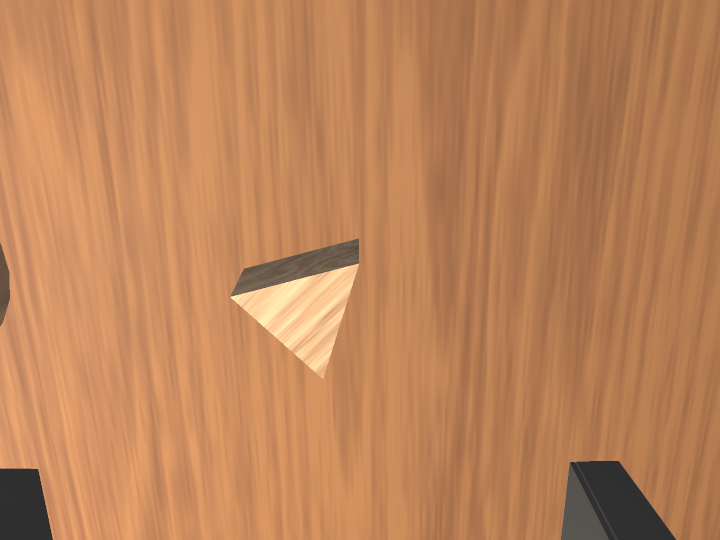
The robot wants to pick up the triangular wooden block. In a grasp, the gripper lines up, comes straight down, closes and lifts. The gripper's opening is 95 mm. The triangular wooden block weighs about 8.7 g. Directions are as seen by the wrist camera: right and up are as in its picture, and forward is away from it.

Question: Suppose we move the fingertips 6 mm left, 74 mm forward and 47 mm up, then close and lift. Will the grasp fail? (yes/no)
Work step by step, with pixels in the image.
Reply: Open fingertips: (146, 267) and (465, 263)
Their height above the table: 11 mm
Way in: clear.
The fingers overlap it by 13 mm from their tips.
Width at the pads: 36 mm
Once gripped, the pads press on it head-on.
Weight: about 8.7 g
Center of mass: (307, 298), 8 mm horizontally from the middle of where it's gripped
The pads can hold that.
Answer: no

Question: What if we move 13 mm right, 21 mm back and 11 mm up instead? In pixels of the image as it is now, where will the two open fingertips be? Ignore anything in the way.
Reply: (68, 499) and (691, 492)

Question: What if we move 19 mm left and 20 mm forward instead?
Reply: (4, 483) and (446, 478)

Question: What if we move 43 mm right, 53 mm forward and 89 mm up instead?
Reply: (308, 107) and (663, 104)
